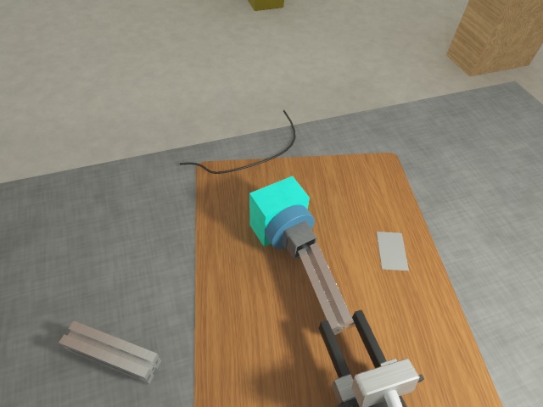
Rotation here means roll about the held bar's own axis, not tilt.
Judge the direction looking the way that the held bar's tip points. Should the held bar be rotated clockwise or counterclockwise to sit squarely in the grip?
Clockwise

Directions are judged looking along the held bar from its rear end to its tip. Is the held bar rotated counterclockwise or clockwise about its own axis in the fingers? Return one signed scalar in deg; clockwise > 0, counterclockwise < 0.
-20.5

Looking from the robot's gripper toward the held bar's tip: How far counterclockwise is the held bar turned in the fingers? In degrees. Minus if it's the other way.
20.5

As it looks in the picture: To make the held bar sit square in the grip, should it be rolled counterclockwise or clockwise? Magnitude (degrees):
20.5° clockwise
